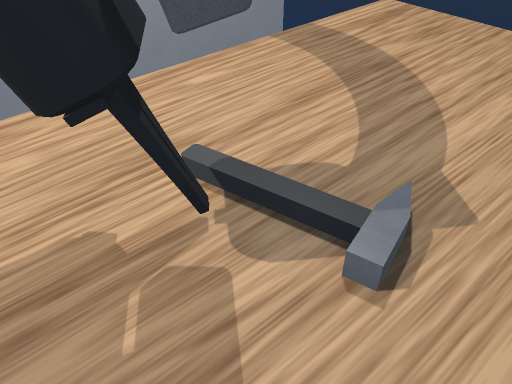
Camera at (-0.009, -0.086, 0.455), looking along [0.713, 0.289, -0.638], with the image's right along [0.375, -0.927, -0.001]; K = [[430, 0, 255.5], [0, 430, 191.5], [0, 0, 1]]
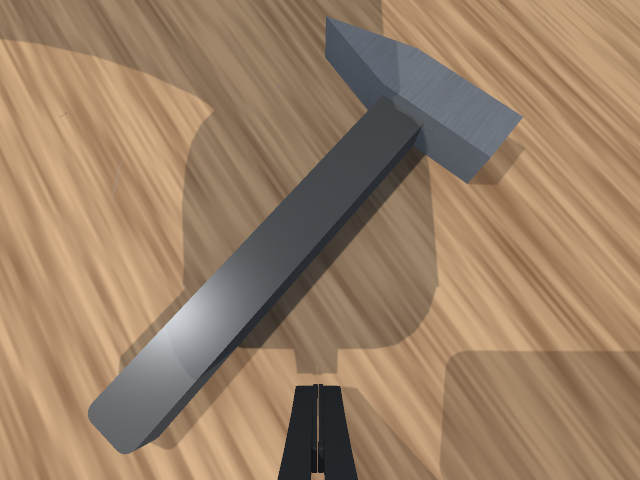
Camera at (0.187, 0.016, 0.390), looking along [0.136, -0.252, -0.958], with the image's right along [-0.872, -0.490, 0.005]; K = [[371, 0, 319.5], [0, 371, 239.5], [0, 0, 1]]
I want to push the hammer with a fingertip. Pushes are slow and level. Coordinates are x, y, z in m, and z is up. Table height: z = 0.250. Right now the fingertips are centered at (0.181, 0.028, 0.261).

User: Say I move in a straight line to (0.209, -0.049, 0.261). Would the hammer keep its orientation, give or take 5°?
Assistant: No.

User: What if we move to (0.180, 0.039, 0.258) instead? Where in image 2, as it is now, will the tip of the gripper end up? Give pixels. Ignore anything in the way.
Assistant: (304, 425)
